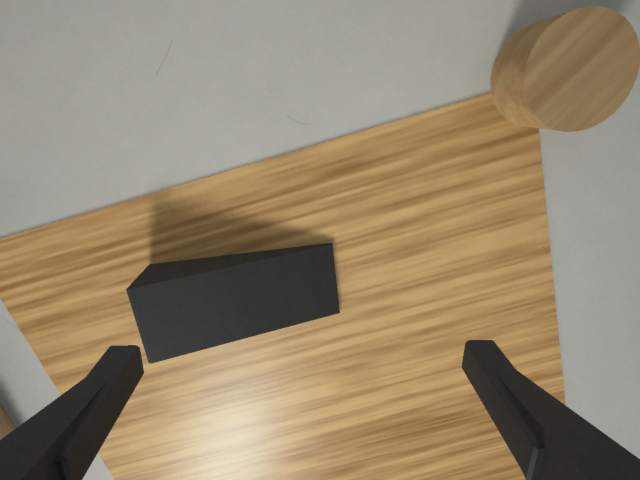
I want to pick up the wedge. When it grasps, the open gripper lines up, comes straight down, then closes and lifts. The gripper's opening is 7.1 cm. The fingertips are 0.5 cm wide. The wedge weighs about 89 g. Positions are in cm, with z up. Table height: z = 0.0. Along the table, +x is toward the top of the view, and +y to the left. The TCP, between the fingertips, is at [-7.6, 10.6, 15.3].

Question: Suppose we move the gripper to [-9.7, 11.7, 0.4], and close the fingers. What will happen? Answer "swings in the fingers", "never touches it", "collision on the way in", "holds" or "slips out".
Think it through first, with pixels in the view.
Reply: Open fingertips: [224, 233] and [345, 232]
Their height above the table: 0.4 cm
Way in: clear.
Between the pads: nothing. They close 0.6 cm to the side of it.
Answer: never touches it
